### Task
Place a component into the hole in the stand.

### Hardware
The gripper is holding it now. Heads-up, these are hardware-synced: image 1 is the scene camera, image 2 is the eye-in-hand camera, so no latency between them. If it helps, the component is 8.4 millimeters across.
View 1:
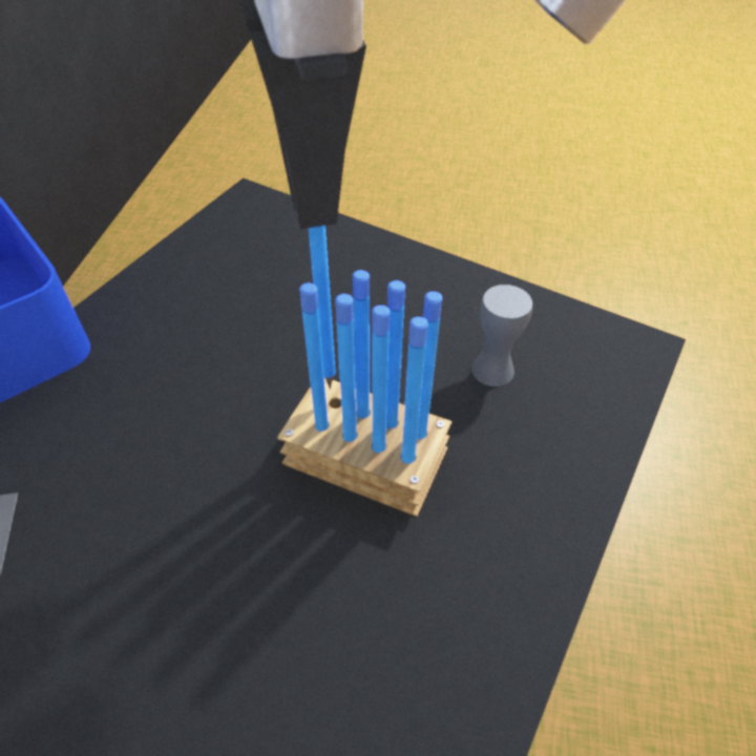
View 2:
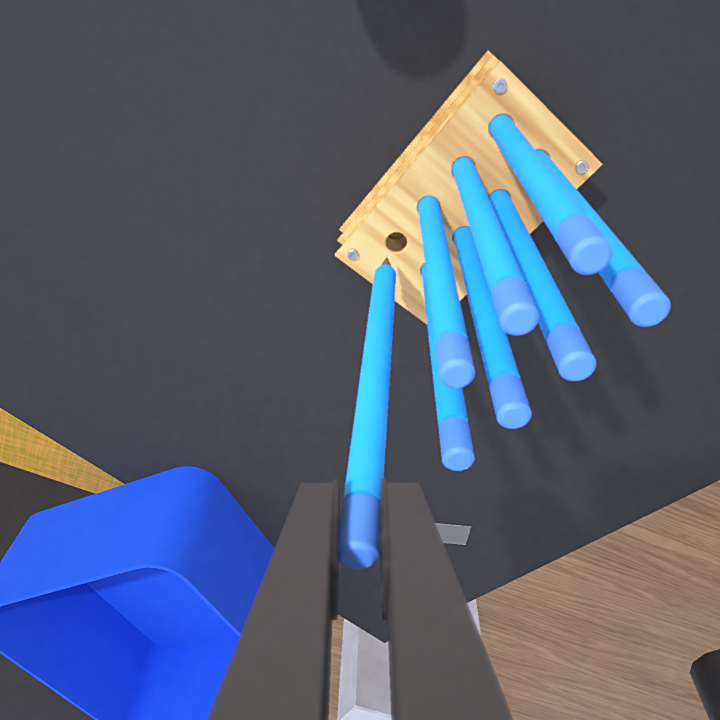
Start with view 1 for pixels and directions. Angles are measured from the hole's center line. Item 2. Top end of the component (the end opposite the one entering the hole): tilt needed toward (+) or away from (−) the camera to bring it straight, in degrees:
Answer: 2°
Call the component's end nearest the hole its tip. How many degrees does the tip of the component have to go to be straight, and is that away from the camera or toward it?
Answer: 2°, away from the camera
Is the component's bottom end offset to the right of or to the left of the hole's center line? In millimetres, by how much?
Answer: 3 mm left
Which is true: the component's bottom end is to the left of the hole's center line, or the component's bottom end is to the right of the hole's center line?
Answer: Left
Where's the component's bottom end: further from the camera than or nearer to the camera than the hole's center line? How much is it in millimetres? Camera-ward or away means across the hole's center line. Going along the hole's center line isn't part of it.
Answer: 3 mm further
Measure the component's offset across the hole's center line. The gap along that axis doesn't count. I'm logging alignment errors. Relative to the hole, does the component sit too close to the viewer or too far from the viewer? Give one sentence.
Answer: It sits too far from the viewer.
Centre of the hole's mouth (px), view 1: (335, 402)
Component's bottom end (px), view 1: (330, 388)
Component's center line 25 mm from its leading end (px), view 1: (327, 361)
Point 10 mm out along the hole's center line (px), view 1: (334, 393)
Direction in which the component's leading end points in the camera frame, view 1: [0.00, 0.68, 0.74]
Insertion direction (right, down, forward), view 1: [-0.01, 0.65, 0.76]
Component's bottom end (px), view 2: (386, 258)
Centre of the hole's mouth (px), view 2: (396, 243)
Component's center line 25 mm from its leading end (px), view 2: (384, 286)
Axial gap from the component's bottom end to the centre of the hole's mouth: 10 mm
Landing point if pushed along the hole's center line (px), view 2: (386, 248)
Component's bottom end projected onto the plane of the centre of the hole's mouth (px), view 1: (330, 398)
